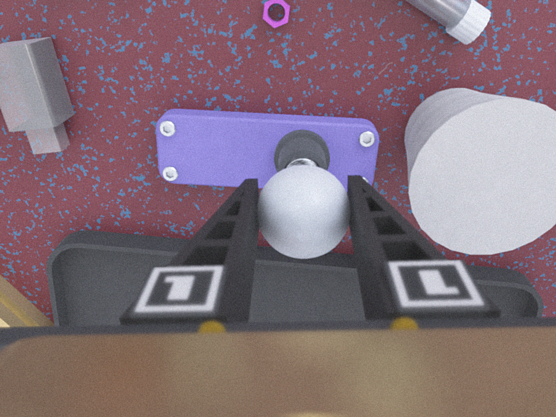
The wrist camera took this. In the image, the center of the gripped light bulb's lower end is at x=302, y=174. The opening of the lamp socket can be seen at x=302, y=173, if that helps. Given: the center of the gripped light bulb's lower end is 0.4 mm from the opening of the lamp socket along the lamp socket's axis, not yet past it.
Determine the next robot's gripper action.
It's lined up and straight, so guide it straight in.
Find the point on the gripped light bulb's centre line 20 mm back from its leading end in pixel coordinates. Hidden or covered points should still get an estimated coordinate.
x=303, y=196
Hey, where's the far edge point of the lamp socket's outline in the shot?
x=302, y=190
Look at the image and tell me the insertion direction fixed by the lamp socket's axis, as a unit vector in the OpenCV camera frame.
[0.03, -0.45, 0.89]
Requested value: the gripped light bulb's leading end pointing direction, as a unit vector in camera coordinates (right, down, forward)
[0.03, -0.45, 0.89]
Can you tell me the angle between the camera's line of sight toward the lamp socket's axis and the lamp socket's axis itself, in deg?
22.7
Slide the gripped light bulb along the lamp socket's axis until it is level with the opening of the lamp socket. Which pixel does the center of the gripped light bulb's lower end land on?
x=302, y=173
